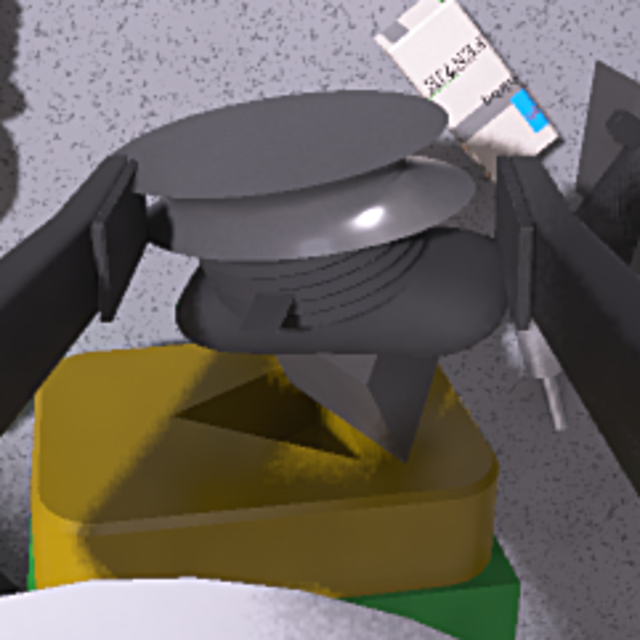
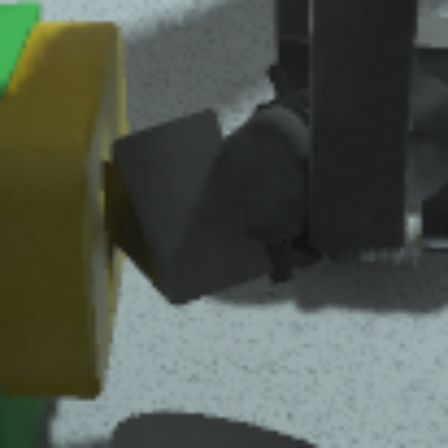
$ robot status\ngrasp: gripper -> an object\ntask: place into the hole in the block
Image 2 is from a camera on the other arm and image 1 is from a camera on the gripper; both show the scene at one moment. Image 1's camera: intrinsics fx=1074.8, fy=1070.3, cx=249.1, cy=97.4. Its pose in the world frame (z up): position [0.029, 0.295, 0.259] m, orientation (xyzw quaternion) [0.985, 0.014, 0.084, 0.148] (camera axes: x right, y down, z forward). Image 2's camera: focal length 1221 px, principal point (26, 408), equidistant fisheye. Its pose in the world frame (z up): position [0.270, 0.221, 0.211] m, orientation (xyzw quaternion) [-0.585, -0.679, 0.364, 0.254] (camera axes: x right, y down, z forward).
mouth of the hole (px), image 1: (283, 406)
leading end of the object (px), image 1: (382, 389)
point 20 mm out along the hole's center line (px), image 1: (285, 304)
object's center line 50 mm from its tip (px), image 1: (273, 165)
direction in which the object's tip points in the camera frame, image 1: [0.38, 0.80, 0.46]
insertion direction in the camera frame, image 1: [-0.01, 0.96, 0.30]
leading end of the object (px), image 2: (131, 231)
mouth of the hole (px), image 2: (110, 215)
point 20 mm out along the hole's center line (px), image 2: (215, 216)
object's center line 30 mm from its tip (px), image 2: (282, 179)
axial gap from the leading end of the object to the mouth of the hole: 5.4 mm
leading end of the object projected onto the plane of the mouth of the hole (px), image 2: (101, 231)
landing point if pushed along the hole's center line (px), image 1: (381, 417)

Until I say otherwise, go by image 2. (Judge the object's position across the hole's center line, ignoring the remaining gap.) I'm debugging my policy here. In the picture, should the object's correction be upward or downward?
Upward

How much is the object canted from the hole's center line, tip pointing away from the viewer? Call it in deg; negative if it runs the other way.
-18

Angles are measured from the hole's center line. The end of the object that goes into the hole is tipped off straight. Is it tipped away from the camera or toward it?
toward

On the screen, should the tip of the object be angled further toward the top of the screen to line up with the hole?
Yes

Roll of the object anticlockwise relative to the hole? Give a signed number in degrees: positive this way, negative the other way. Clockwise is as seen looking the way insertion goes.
-35

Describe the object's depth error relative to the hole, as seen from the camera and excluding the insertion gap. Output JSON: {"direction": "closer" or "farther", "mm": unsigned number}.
{"direction": "closer", "mm": 16.8}

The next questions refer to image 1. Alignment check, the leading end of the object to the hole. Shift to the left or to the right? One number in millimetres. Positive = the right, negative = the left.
-17.0

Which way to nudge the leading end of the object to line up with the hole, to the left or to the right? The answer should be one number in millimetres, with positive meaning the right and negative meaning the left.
-17.0
